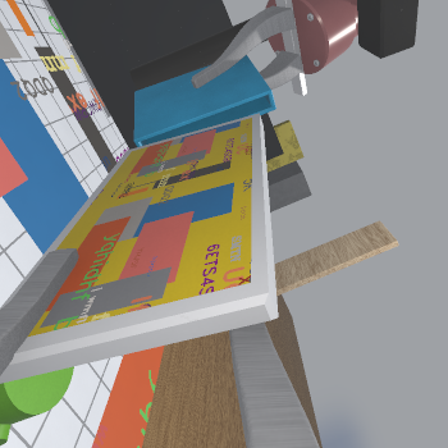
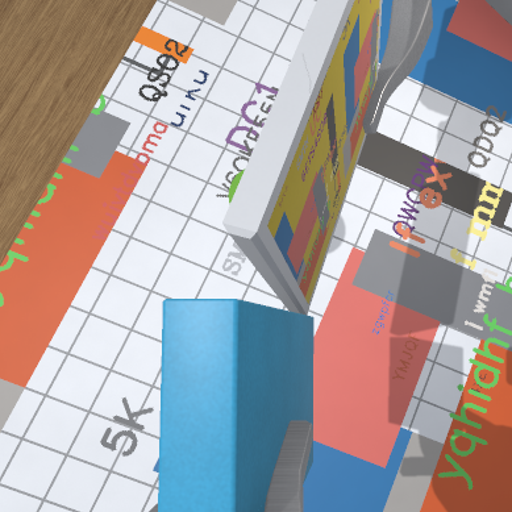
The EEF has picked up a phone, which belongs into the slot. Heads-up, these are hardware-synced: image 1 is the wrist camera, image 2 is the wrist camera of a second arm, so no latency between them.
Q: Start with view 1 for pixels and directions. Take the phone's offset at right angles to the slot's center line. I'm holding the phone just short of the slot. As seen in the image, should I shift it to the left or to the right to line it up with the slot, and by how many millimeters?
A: To the right, 8.3 mm
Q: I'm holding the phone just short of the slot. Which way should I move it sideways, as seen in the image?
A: Right.
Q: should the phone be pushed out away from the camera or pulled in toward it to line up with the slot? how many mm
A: pulled in toward the camera, 0.8 mm
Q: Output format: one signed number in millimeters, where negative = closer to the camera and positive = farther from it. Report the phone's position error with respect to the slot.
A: 0.8
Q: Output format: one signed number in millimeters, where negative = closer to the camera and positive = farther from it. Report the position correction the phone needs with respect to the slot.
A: -0.8
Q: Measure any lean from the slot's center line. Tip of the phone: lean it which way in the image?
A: Left
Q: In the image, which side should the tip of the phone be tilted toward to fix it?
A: Left
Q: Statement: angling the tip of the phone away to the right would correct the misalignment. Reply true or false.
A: false
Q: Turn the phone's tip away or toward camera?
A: toward
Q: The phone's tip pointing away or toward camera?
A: away
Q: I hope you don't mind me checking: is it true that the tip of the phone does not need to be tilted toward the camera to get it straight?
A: No
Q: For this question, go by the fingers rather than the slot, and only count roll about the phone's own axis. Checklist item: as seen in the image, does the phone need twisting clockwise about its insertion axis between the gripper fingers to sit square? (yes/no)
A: Yes
